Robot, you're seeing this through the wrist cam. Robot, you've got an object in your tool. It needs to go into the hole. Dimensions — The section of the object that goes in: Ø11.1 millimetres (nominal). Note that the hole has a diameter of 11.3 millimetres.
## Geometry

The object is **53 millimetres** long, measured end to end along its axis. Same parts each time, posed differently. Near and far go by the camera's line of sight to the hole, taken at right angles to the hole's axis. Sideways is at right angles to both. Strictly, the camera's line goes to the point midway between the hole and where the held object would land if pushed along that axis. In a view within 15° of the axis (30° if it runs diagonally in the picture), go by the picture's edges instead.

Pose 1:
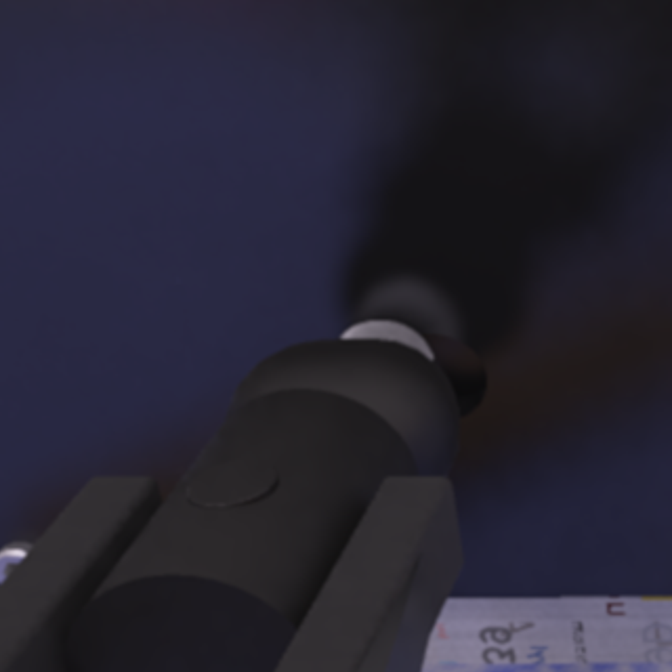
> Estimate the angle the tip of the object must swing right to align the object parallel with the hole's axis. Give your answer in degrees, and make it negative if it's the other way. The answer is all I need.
1
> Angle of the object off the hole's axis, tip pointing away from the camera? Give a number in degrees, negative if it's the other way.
2
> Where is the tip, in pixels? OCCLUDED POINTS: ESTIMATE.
(387, 360)

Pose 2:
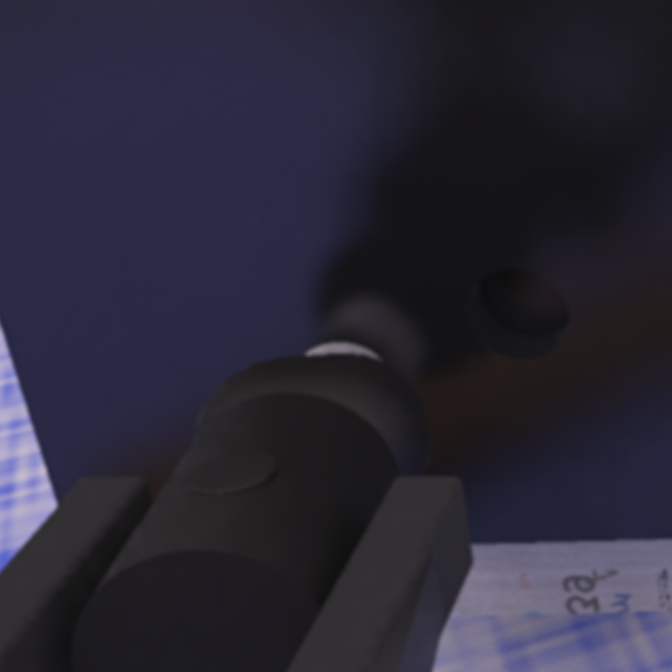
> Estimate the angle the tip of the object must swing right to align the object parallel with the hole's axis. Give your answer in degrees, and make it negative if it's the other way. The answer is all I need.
4
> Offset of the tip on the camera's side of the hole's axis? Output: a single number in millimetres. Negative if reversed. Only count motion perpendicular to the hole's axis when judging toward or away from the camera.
-17.7
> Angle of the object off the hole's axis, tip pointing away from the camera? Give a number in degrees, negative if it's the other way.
10
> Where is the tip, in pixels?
(344, 384)

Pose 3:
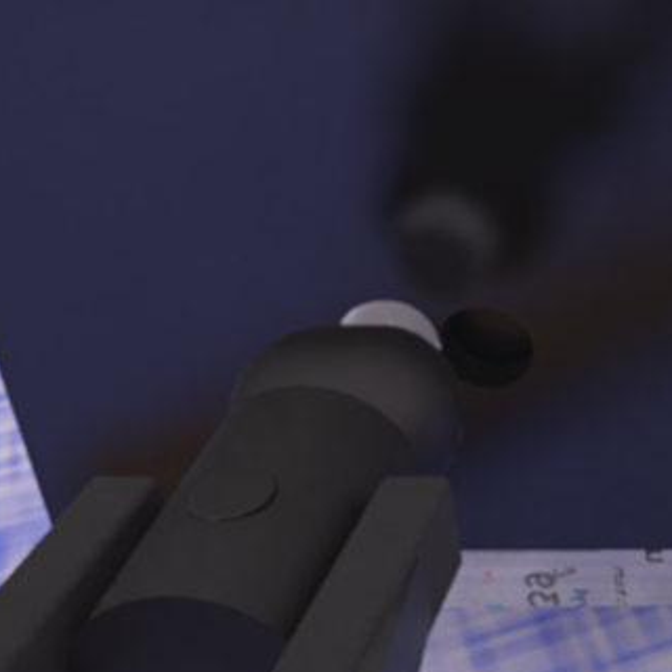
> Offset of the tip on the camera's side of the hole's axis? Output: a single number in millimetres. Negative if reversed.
2.4
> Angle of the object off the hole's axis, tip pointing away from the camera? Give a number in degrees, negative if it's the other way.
0
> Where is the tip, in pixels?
(392, 338)

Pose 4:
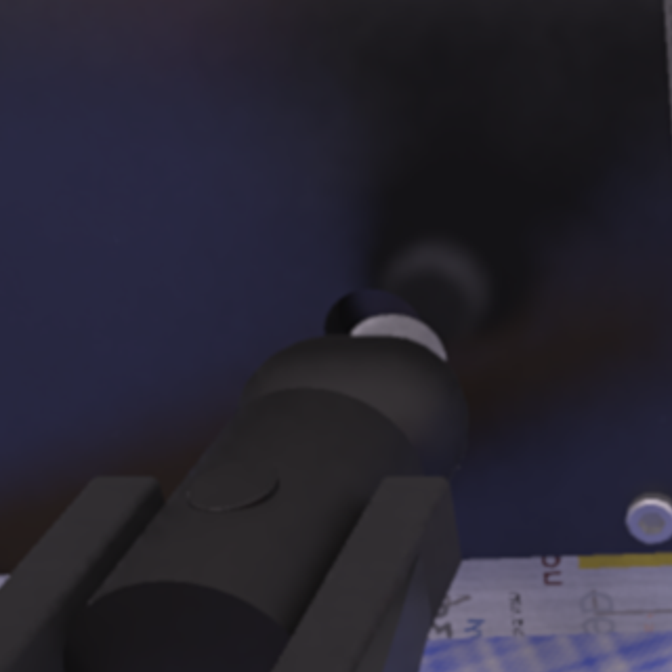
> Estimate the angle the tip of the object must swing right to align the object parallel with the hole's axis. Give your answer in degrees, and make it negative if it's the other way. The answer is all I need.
-3
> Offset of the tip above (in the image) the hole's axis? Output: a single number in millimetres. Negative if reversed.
0.3
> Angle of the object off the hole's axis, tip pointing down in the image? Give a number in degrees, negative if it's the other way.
-3
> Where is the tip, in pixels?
(399, 354)

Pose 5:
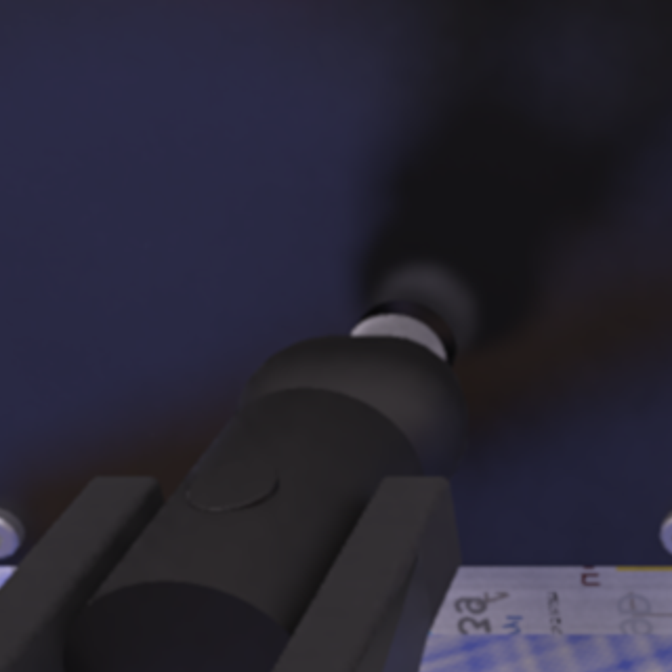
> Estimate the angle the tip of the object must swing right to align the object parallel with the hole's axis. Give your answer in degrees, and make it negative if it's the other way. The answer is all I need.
0
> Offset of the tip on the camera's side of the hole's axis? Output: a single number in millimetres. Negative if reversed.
0.0
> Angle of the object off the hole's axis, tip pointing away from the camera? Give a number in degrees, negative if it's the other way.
0
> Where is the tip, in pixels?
(399, 354)

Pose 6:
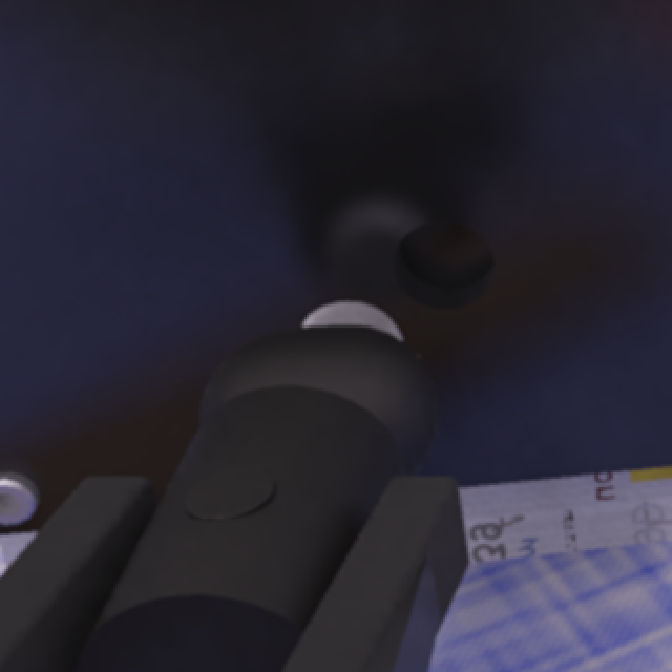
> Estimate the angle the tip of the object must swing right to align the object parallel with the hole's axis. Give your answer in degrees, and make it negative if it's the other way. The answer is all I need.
-3
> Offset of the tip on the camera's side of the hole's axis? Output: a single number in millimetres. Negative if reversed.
-6.8
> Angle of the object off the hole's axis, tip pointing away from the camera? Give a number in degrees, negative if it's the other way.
-4
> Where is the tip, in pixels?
(353, 339)

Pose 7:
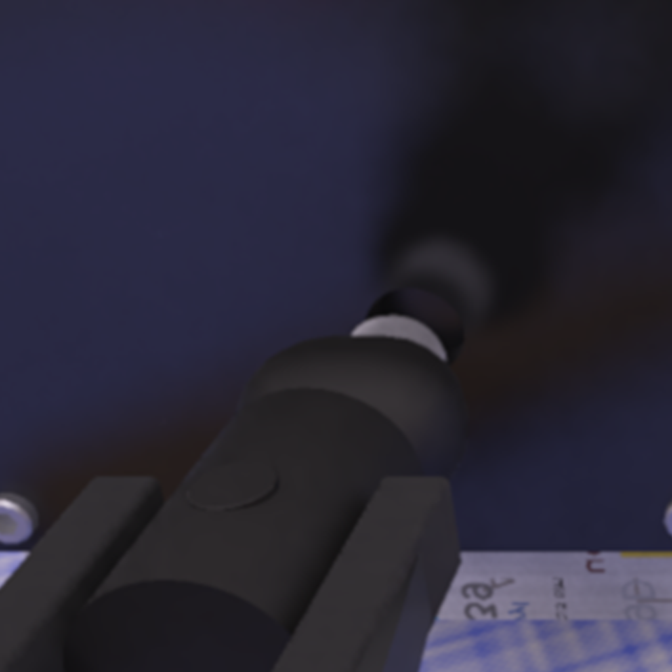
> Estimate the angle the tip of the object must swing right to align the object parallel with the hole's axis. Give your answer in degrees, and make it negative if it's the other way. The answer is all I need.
0
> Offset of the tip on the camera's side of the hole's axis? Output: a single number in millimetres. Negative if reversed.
0.0
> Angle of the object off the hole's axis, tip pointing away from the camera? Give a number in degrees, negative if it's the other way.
0
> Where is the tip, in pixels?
(400, 355)

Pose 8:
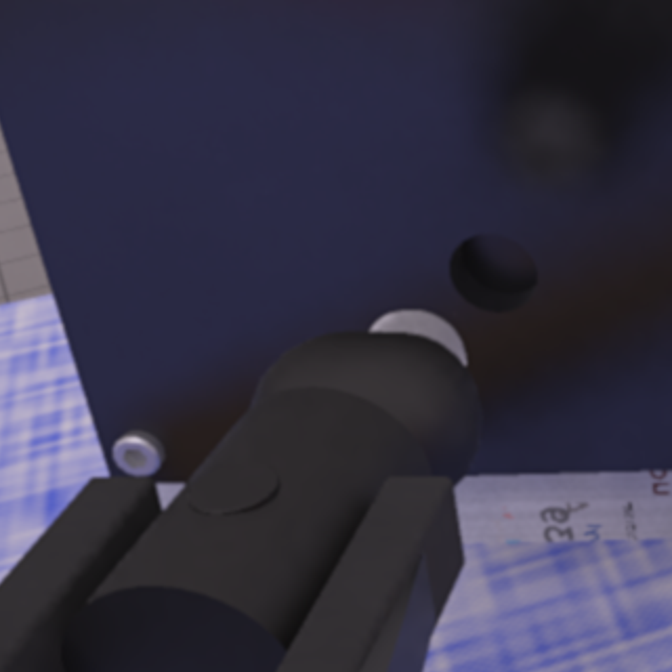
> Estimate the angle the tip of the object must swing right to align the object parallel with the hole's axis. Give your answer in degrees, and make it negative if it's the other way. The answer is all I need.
-1
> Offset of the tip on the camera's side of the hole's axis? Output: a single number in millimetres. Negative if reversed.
3.4
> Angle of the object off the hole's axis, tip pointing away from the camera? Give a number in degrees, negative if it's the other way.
-2
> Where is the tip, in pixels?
(420, 349)
